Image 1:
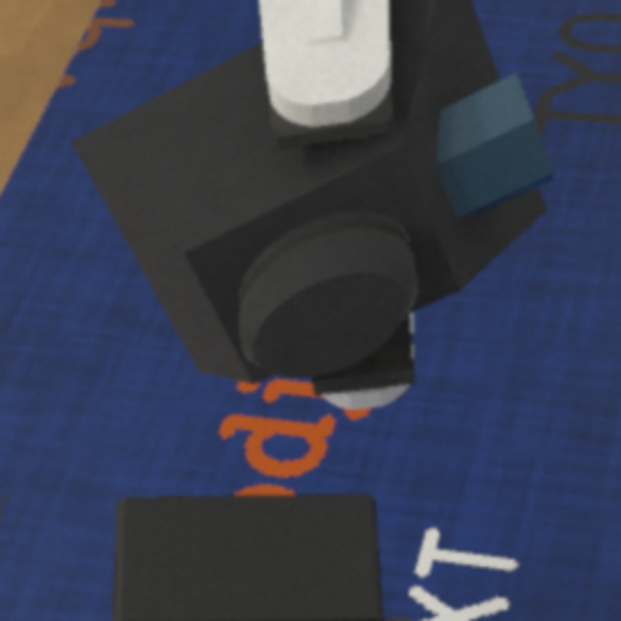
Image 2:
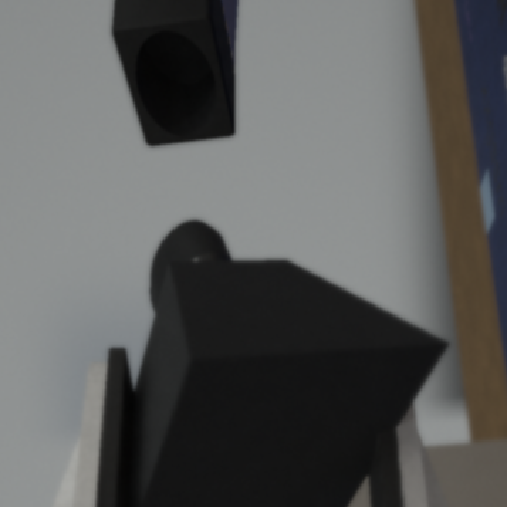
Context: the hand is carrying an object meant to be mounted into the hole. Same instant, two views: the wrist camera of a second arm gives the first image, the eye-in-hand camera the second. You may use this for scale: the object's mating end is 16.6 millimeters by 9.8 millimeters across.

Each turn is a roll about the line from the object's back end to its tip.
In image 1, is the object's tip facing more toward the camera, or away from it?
toward

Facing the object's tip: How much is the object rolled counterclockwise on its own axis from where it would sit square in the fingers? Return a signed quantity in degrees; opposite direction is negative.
17

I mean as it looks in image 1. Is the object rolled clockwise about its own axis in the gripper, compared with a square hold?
no

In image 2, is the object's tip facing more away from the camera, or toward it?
away
